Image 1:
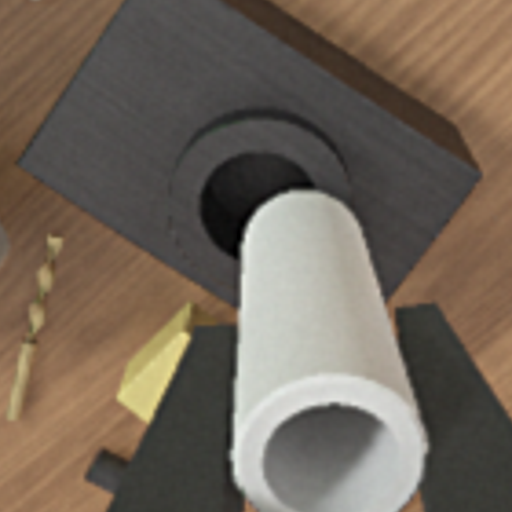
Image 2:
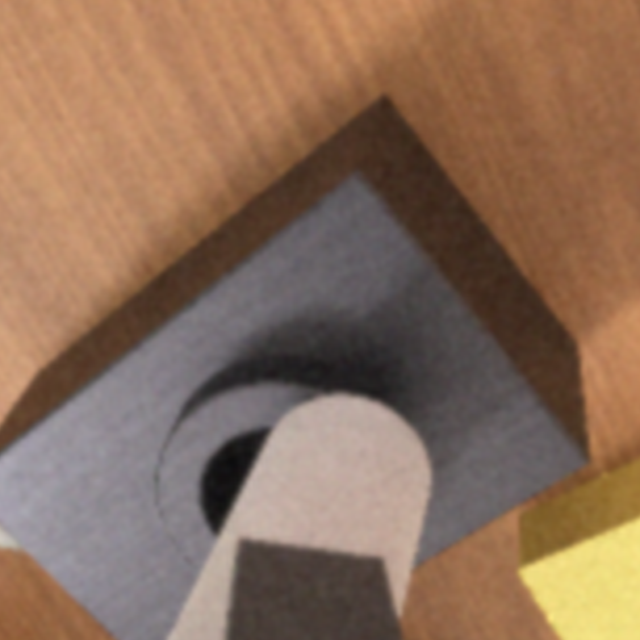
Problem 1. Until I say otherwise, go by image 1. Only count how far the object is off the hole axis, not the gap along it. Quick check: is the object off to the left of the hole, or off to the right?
It's off to the right.
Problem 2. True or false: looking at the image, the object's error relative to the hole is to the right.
True
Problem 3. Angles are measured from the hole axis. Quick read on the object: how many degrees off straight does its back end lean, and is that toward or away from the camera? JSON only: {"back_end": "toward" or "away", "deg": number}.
{"back_end": "toward", "deg": 4}
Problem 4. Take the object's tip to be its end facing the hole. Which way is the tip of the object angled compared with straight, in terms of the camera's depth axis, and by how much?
Away from the camera, 4°
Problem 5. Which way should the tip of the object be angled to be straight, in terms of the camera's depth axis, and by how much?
Toward the camera, 4°
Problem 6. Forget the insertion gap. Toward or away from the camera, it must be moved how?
Toward the camera
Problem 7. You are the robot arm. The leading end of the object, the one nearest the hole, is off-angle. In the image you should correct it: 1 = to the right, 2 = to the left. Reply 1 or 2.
1
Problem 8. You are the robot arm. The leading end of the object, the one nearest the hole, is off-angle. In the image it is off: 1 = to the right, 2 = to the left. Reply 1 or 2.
2
